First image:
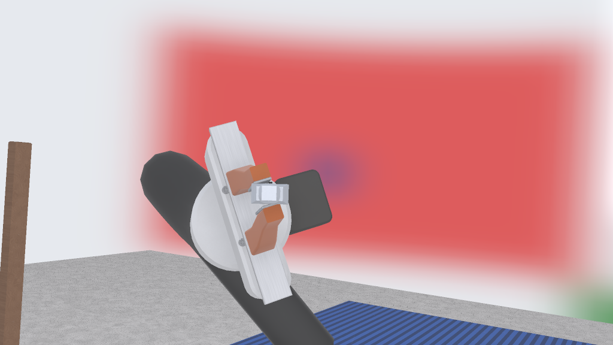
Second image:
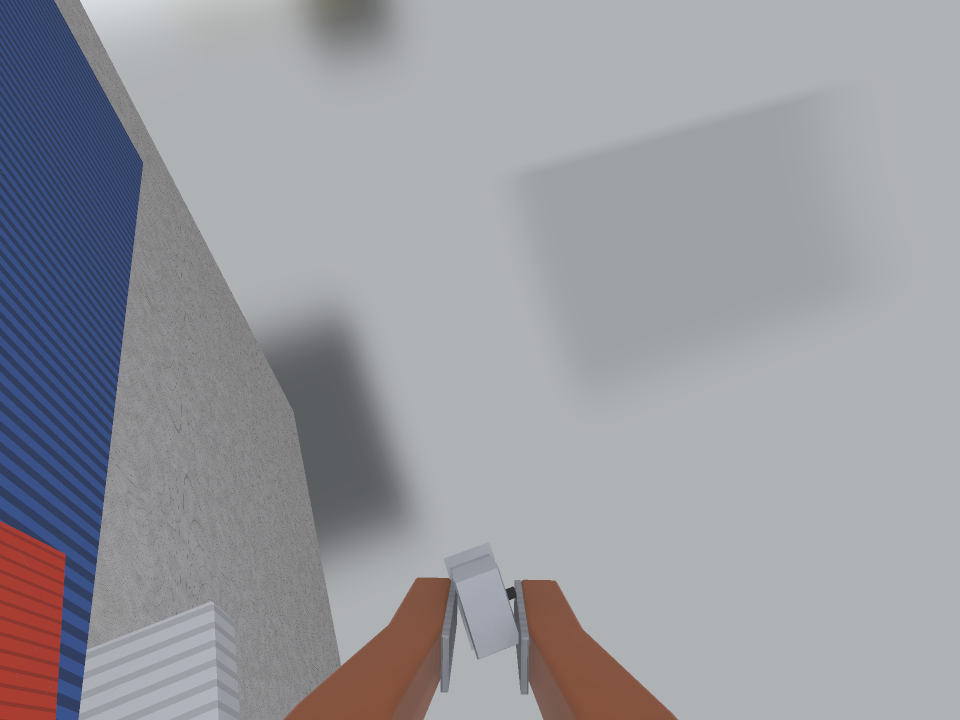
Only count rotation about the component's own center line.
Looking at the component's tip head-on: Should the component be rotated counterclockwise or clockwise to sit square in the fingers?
Counterclockwise
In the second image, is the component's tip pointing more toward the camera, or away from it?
Away
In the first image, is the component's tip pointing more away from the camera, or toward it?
Toward
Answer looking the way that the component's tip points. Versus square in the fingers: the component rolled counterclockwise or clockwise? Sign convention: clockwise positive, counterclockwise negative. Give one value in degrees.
-20
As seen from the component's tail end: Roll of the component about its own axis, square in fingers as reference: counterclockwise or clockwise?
Counterclockwise
